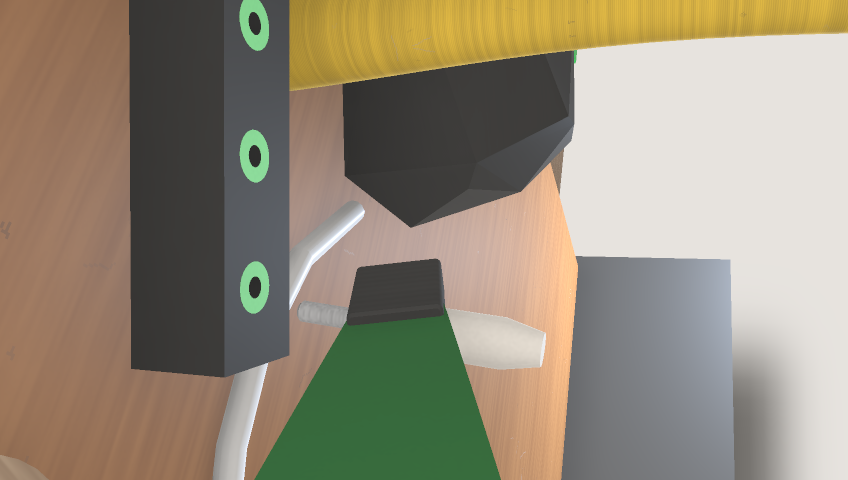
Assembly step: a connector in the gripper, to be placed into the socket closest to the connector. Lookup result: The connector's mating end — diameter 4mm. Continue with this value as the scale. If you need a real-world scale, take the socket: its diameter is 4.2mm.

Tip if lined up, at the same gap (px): (294, 289)
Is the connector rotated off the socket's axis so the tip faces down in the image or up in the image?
Up
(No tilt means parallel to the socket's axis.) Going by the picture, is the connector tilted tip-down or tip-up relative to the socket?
tip-up
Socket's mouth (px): (254, 287)
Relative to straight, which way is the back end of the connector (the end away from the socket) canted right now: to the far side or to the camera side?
Far side
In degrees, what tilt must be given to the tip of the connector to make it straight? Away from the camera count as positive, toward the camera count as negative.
+4°
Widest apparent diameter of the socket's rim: 22 px
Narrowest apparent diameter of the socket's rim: 12 px
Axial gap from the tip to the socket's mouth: 8.5 mm
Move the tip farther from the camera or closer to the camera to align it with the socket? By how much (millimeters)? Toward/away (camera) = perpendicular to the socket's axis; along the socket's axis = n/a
Closer, 2.7 mm
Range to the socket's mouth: 14.0 cm
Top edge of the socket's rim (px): (255, 276)
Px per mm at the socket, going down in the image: 5.3
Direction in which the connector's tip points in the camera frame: [-0.95, -0.12, 0.28]
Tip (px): (300, 310)
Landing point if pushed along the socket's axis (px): (261, 308)
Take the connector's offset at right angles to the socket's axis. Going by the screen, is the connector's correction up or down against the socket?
The correction is up on the screen.
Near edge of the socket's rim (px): (248, 286)
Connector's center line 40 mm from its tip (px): (507, 344)
